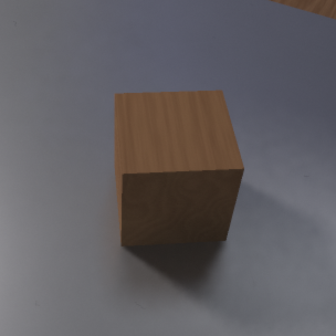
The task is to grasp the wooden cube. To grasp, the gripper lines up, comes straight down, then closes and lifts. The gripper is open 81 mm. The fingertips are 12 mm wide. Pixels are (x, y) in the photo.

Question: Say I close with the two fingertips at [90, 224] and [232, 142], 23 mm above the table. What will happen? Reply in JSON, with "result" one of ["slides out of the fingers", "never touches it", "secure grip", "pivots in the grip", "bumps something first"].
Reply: {"result": "secure grip"}
